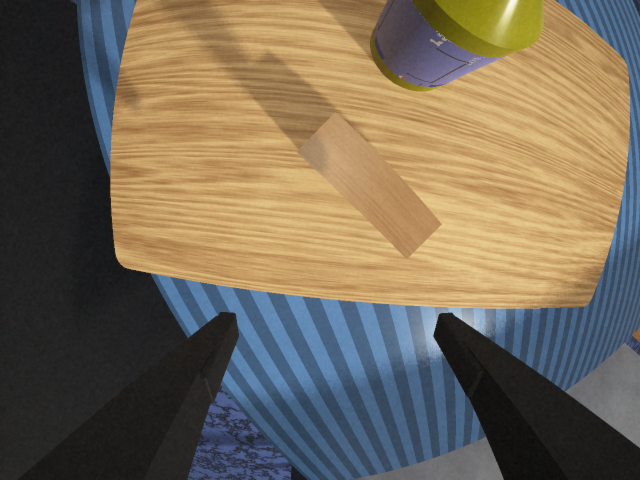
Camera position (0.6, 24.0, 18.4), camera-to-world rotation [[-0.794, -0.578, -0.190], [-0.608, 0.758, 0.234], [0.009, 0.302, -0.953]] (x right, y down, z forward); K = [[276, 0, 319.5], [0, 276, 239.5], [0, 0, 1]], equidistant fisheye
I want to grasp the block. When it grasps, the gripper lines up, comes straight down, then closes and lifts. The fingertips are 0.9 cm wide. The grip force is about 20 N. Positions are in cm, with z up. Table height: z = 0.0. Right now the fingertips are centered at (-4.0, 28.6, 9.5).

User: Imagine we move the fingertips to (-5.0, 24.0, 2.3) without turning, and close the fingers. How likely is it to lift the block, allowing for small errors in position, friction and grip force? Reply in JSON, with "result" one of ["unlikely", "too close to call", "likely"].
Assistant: {"result": "likely"}
